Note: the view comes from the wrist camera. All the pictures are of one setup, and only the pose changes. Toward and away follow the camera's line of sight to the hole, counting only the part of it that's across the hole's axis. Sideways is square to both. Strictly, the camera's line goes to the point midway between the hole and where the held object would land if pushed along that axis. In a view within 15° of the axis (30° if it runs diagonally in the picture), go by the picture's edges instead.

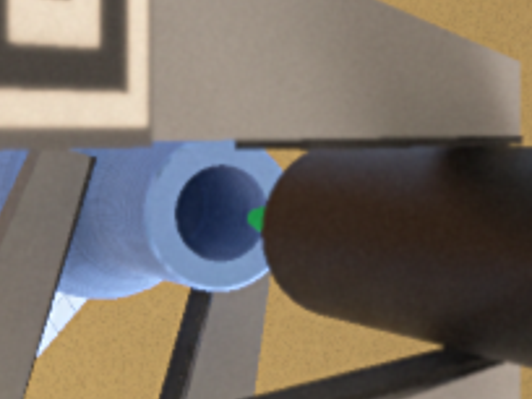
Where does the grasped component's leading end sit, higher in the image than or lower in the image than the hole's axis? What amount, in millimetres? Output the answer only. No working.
0.0 mm

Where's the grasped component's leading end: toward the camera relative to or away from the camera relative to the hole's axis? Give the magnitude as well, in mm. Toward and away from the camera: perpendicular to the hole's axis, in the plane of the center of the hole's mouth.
0.0 mm

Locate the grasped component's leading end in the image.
(256, 218)

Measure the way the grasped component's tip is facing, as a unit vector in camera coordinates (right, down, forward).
[-0.48, 0.00, 0.88]

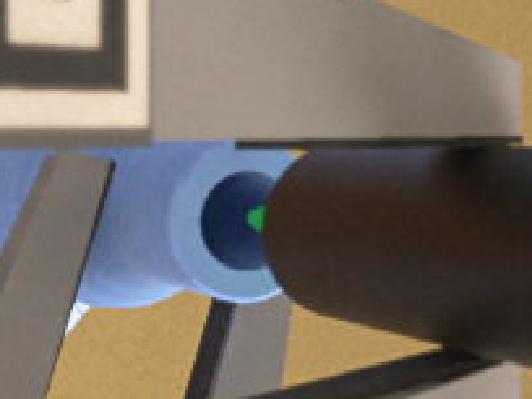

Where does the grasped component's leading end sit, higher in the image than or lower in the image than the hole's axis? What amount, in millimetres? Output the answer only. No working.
Higher, 0.4 mm

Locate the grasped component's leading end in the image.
(256, 218)

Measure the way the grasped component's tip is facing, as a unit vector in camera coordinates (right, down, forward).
[-0.48, 0.00, 0.88]

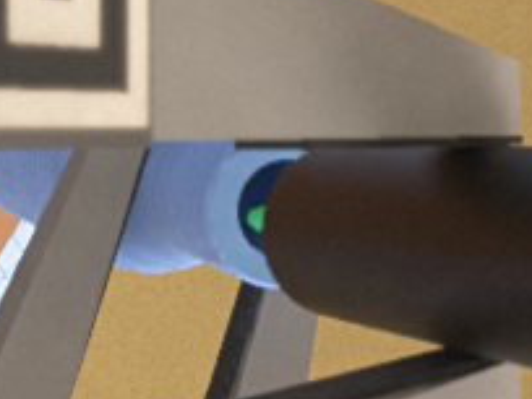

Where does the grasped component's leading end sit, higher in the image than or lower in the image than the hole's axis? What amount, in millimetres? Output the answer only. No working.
Lower, 1.7 mm

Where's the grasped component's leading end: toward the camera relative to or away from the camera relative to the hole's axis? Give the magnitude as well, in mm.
Toward, 3.3 mm

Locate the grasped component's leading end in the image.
(256, 218)

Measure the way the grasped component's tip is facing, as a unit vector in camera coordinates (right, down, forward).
[-0.48, 0.00, 0.88]

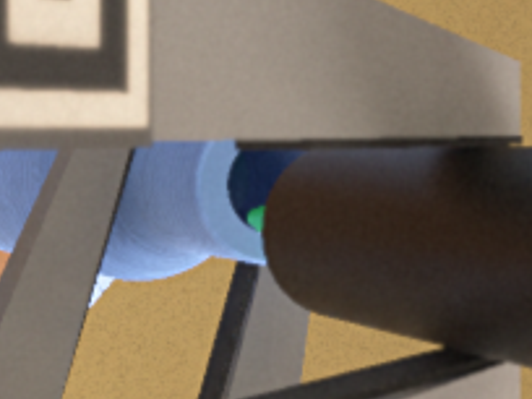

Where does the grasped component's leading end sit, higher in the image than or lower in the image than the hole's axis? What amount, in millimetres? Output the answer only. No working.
Lower, 3.5 mm

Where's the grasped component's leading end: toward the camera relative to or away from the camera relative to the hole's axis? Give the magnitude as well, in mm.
Toward, 2.5 mm

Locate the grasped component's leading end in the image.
(256, 218)

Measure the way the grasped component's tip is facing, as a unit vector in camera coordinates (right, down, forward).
[-0.48, 0.00, 0.88]

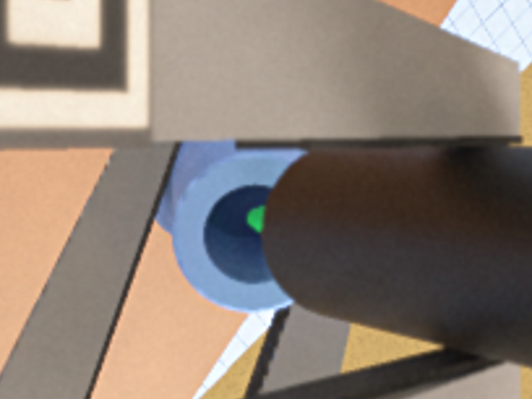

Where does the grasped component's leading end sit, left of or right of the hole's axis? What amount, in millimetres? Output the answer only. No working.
Right, 0.2 mm

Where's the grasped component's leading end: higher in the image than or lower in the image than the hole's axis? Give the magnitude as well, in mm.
Higher, 1.8 mm

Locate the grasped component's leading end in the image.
(256, 218)

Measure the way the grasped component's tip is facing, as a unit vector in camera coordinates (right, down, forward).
[-0.48, 0.00, 0.88]

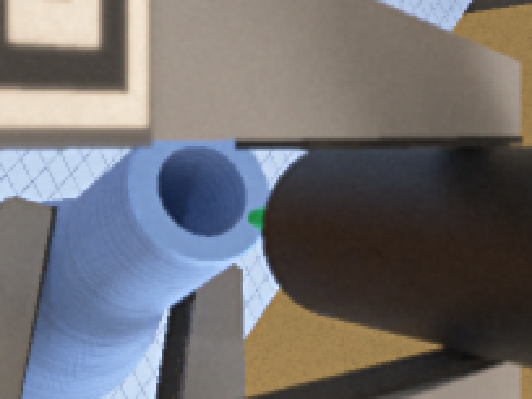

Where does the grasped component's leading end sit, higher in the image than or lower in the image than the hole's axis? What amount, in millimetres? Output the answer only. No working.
Lower, 5.5 mm

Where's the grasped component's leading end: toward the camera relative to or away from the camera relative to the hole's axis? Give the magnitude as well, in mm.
Toward, 3.6 mm

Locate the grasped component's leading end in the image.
(256, 218)

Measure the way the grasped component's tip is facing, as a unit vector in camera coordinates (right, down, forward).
[-0.48, 0.00, 0.88]
